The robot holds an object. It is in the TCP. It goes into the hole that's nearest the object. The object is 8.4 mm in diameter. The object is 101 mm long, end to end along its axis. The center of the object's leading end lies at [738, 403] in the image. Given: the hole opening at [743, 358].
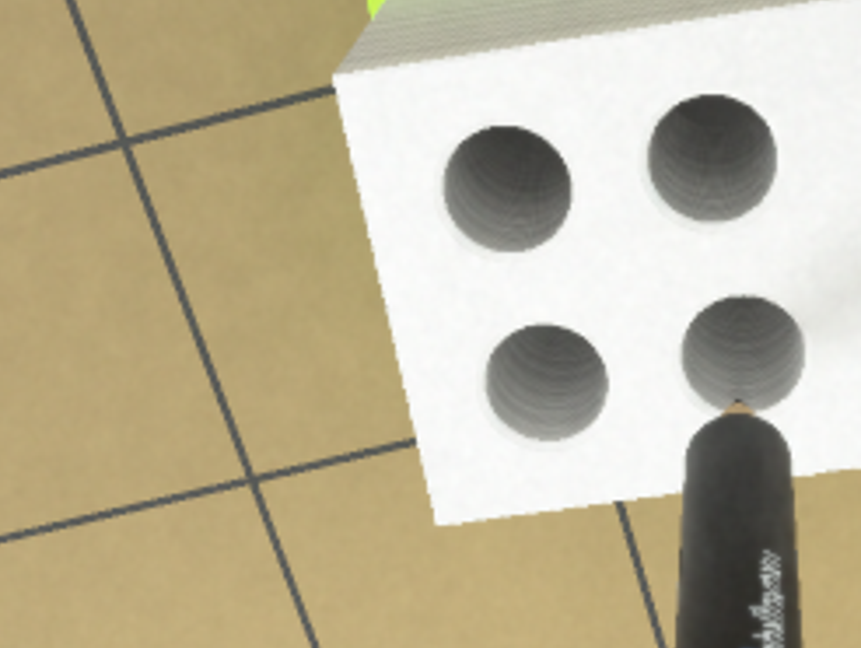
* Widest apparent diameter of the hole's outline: 125 px
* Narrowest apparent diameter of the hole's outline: 118 px
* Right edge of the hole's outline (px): [805, 357]
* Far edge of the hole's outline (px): [743, 416]
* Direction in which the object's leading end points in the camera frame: [0.00, -0.46, 0.89]
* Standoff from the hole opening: 8 mm
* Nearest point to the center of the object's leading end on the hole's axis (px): [743, 392]
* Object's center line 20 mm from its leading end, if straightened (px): [738, 499]
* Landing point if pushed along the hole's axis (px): [738, 368]
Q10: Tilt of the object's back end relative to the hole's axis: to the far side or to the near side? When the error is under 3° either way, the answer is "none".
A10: none
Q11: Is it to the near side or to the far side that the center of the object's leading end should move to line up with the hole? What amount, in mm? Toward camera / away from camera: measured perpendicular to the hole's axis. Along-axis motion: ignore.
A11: 1 mm to the near side
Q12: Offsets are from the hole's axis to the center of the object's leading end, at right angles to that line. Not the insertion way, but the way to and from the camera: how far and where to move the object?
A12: 1 mm closer to the camera
